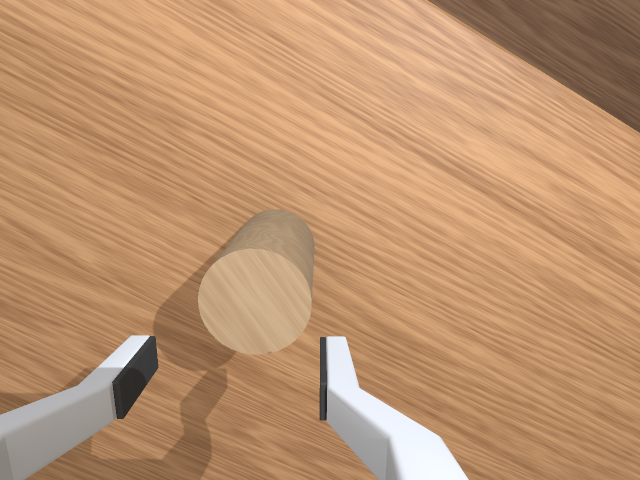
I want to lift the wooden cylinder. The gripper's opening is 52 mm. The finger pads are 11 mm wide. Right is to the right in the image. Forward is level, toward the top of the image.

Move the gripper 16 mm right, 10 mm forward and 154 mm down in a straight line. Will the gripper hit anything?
Yes.
